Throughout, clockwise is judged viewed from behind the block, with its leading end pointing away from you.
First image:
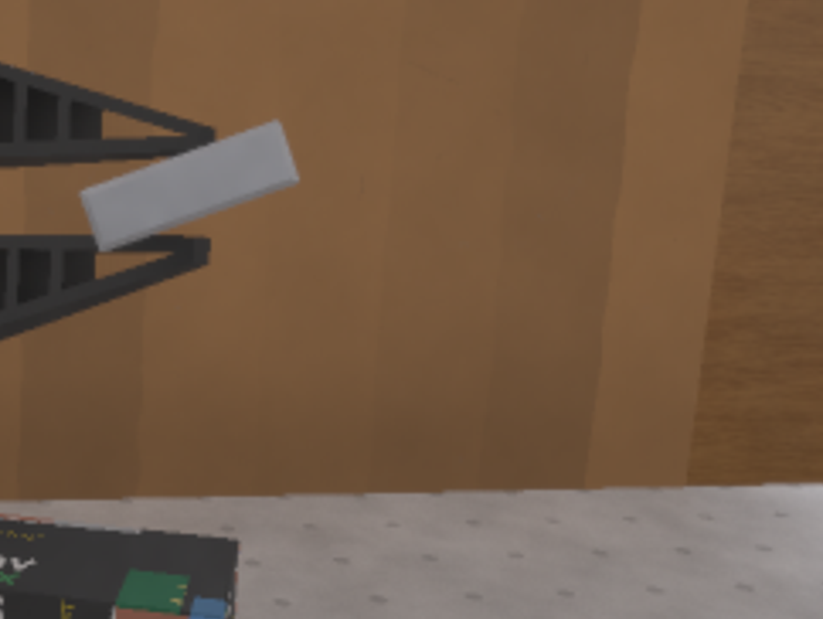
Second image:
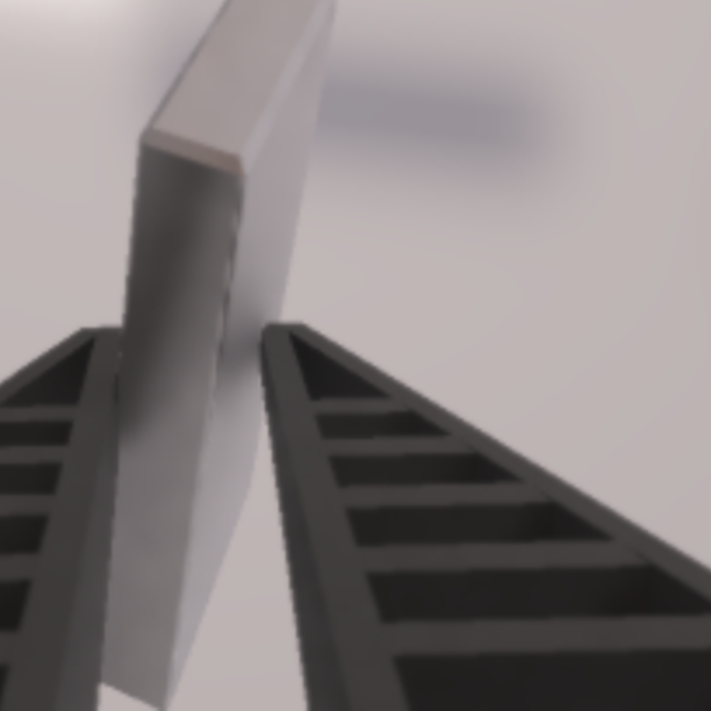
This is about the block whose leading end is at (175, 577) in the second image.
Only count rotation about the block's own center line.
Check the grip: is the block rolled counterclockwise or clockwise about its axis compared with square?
clockwise
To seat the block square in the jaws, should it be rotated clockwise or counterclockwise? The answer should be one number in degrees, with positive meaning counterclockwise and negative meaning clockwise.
22
